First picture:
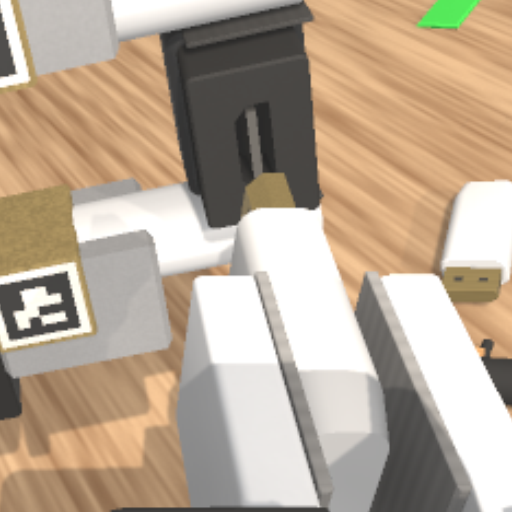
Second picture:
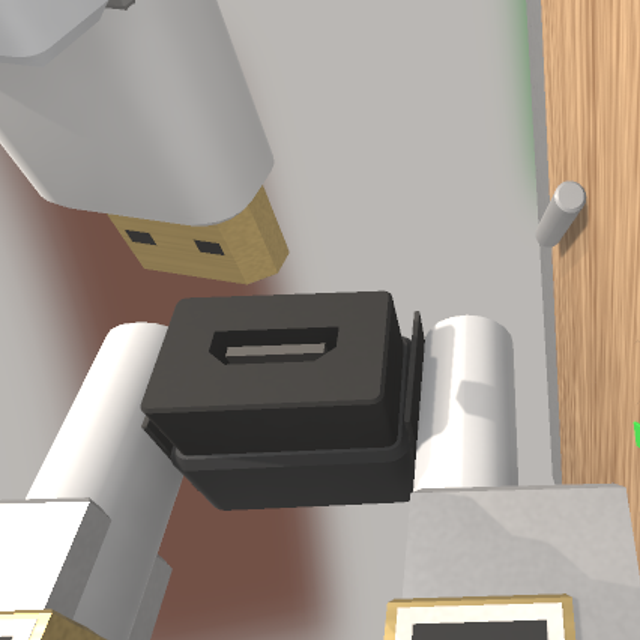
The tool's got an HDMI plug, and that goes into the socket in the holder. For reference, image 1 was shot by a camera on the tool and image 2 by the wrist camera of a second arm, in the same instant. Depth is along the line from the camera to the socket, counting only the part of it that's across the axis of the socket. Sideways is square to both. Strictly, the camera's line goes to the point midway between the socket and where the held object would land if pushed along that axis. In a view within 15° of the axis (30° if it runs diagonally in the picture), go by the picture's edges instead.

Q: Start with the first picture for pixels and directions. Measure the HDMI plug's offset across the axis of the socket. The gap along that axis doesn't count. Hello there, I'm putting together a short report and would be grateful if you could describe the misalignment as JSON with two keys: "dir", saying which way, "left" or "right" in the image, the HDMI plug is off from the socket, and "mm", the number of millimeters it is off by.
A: {"dir": "left", "mm": 2.6}
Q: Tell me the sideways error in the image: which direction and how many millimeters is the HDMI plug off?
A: Left, 2.6 mm
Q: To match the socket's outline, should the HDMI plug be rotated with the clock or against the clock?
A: against
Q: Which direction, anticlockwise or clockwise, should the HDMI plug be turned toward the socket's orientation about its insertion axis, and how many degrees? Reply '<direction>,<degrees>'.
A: anticlockwise,14
